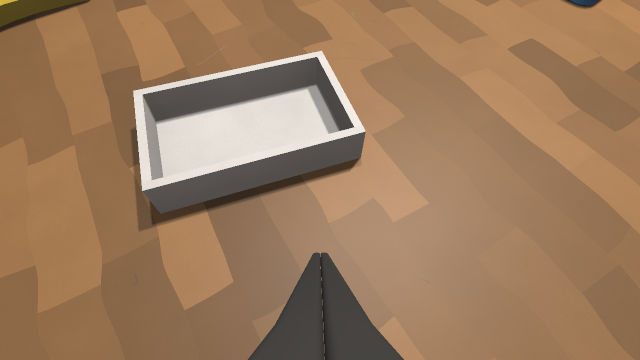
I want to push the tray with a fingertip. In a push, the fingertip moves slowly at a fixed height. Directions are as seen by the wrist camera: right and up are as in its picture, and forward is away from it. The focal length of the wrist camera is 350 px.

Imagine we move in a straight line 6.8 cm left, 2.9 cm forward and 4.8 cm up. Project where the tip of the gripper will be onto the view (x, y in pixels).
[173, 140]

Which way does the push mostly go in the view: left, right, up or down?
left

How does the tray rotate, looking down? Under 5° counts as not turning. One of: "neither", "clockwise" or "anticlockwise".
clockwise
